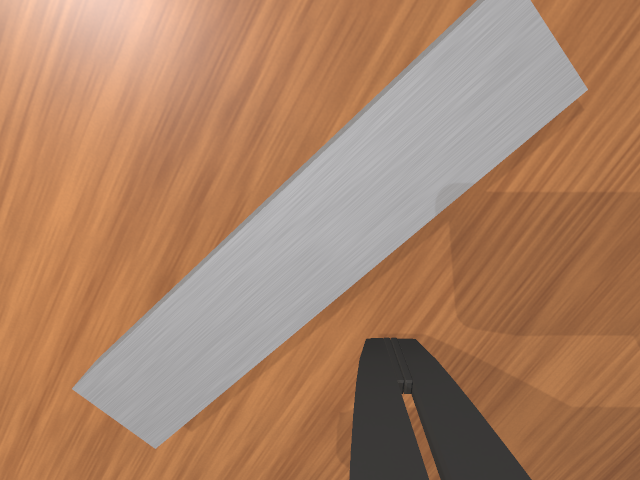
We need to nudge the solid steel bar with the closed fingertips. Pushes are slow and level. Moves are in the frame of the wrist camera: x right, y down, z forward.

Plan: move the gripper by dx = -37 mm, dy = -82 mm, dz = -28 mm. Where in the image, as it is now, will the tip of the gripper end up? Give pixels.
[271, 66]

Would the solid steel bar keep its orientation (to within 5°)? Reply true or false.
false
